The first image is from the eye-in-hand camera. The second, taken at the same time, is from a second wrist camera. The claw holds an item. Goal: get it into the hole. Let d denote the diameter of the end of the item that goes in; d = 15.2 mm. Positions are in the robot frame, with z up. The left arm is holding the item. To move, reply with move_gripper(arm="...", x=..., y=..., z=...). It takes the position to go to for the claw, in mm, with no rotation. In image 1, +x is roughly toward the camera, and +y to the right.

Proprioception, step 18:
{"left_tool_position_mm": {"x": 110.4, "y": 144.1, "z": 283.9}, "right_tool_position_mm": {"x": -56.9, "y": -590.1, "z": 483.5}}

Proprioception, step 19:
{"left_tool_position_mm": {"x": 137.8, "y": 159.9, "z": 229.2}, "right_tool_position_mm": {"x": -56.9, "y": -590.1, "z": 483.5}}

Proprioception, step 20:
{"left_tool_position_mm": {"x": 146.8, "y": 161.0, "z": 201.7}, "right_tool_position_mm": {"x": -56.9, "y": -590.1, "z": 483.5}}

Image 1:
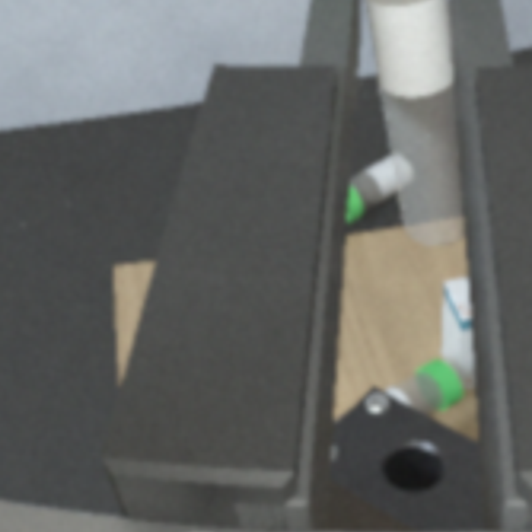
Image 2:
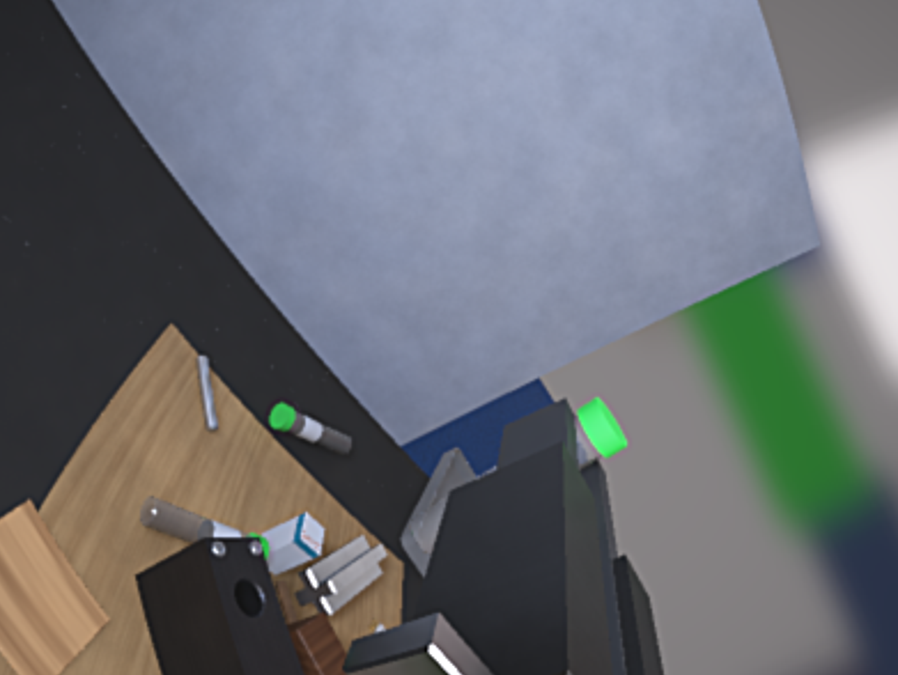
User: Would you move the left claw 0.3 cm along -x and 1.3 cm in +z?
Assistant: move_gripper(arm="left", x=143.8, y=161.0, z=214.7)
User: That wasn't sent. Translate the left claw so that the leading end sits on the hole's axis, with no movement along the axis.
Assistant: move_gripper(arm="left", x=148.0, y=156.0, z=201.7)
